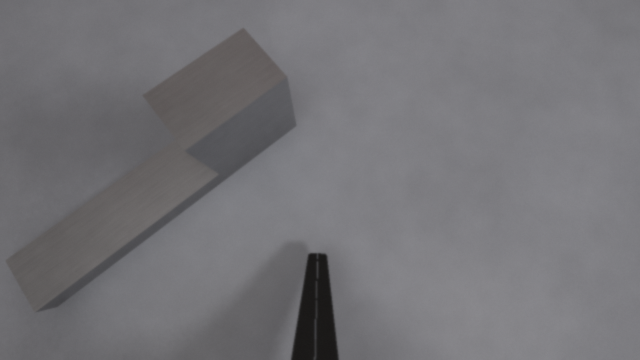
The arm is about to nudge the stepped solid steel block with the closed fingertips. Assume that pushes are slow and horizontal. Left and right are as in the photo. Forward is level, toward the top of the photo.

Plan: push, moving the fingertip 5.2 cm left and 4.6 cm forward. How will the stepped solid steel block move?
It slides along with almost no turn.

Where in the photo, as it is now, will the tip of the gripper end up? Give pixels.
(211, 160)

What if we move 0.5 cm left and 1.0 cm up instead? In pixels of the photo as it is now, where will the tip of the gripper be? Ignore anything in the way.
(306, 259)

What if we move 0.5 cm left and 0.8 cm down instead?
(307, 256)
